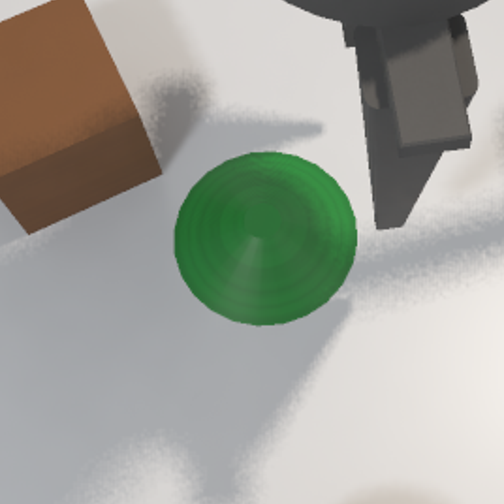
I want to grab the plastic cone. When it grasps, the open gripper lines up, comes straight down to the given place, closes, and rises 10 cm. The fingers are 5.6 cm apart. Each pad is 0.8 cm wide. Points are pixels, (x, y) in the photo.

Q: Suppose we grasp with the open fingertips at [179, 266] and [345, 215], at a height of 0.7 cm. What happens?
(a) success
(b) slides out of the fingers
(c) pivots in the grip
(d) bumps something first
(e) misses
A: b
